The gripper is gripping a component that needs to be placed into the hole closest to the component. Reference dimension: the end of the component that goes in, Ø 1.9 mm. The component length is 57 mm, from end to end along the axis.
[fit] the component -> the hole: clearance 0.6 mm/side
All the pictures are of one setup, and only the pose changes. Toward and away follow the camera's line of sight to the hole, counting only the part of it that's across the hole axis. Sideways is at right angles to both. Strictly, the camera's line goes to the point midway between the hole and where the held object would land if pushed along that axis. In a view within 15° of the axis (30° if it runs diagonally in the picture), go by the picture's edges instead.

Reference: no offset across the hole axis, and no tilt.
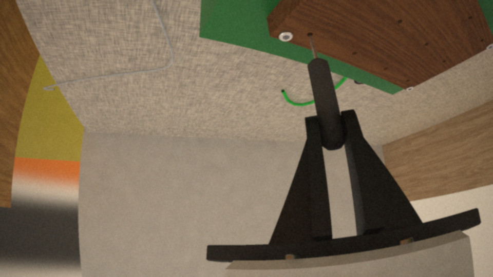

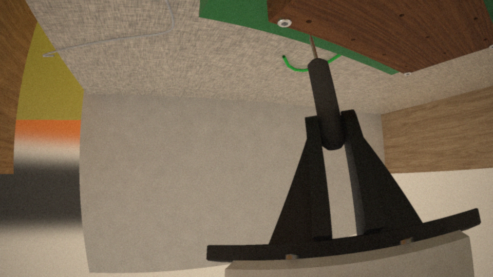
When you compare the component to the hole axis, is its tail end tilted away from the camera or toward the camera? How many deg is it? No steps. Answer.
9° toward
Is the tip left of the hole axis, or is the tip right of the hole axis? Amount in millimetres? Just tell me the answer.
0.5 mm left
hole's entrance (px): [308, 21]
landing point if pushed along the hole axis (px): [308, 24]
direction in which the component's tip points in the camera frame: [-0.07, -0.95, 0.29]

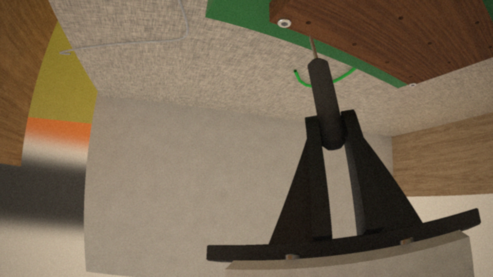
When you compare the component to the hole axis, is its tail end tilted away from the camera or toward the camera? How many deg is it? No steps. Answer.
4° toward
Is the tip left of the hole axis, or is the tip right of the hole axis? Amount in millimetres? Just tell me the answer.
0.1 mm right
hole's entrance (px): [308, 23]
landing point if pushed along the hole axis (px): [308, 22]
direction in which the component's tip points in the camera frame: [-0.07, -0.95, 0.29]
